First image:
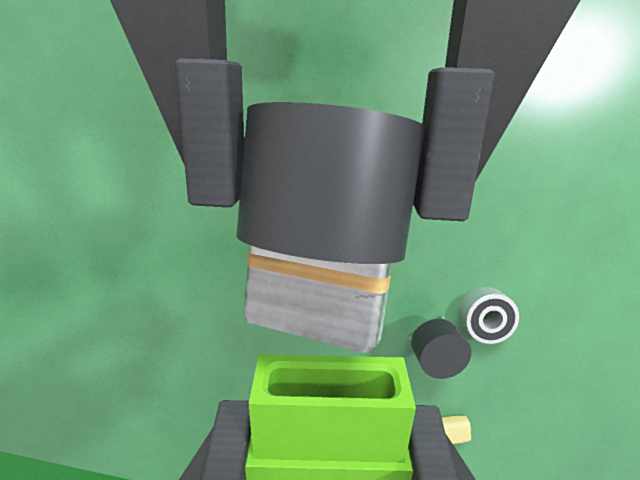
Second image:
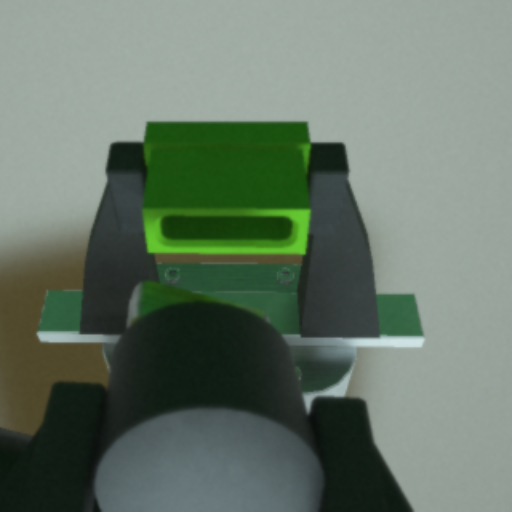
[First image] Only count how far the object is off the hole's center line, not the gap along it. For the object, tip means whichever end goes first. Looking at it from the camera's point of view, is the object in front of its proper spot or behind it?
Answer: front

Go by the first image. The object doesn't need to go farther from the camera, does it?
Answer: Yes, it does.

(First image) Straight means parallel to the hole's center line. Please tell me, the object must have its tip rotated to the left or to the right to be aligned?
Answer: To the right.

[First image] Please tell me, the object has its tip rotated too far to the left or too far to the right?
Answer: Too far to the left.

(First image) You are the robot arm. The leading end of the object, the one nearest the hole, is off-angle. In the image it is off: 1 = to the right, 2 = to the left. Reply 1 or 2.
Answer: 2

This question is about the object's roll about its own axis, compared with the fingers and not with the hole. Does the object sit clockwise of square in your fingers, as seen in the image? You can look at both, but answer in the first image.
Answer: Yes

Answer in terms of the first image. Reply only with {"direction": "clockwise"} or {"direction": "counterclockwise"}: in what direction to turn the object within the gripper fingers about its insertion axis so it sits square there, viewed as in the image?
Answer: {"direction": "counterclockwise"}

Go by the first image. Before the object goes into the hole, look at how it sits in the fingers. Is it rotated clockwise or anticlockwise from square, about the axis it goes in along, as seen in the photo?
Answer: It's rotated clockwise from square.

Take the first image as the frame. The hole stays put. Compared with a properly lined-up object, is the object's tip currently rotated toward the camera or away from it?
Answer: The tip is rotated 19° toward the camera.

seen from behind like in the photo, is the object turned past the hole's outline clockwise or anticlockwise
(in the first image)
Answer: clockwise

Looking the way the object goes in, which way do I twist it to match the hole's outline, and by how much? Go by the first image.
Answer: Counterclockwise, 21°

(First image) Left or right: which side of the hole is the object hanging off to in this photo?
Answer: left

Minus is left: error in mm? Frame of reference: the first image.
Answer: -4.5 mm
